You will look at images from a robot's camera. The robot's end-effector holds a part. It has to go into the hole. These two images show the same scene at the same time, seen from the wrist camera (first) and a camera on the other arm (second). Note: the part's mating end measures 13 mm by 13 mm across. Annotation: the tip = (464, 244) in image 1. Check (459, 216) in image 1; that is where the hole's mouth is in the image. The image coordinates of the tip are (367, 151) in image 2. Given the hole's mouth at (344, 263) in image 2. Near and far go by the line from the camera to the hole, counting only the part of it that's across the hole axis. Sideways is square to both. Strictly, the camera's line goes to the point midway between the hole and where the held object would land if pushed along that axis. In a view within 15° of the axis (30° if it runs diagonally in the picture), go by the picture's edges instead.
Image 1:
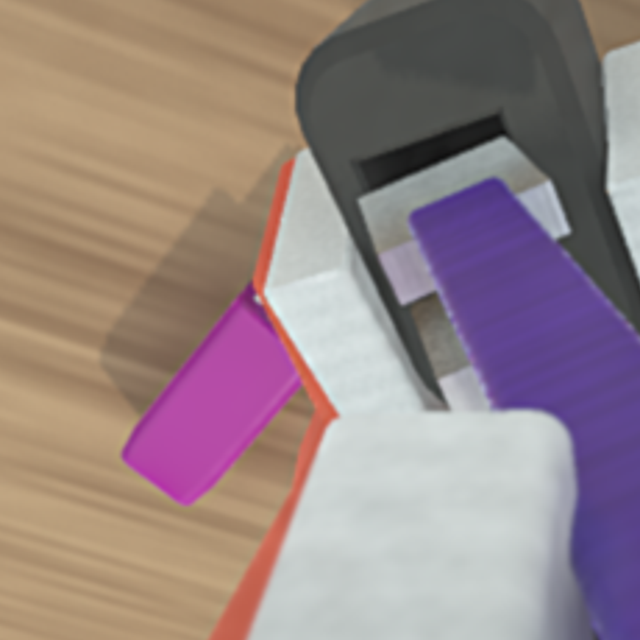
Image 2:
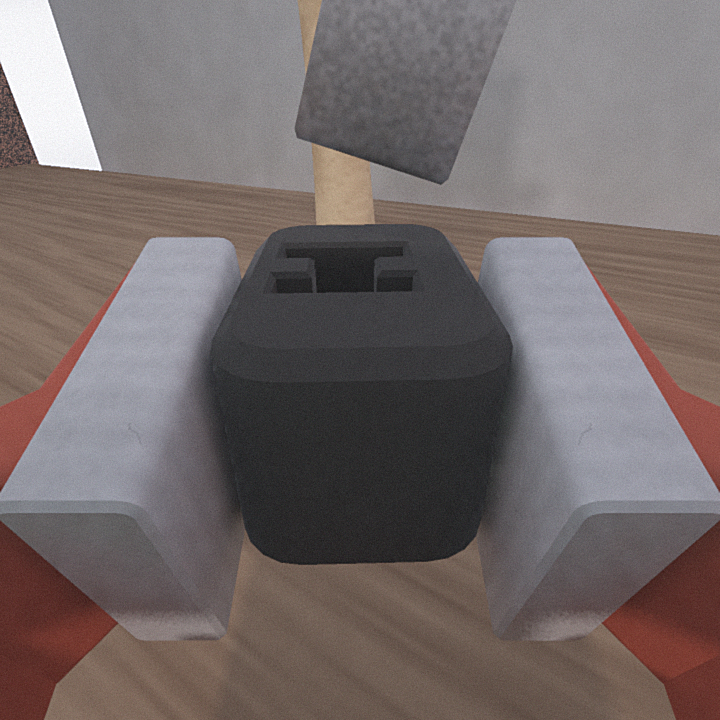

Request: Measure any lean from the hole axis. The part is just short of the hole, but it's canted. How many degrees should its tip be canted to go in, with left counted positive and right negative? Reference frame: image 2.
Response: -17°
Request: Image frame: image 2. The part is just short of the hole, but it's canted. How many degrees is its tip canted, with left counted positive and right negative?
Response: +17°
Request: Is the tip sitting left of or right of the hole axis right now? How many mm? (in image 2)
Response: Right, 2 mm
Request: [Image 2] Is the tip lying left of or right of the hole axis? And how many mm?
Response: Right, 2 mm
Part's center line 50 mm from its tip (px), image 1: (581, 436)
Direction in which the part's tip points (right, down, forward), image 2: [-0.29, 0.82, 0.48]
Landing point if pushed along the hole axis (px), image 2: (367, 262)
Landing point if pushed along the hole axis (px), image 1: (481, 205)
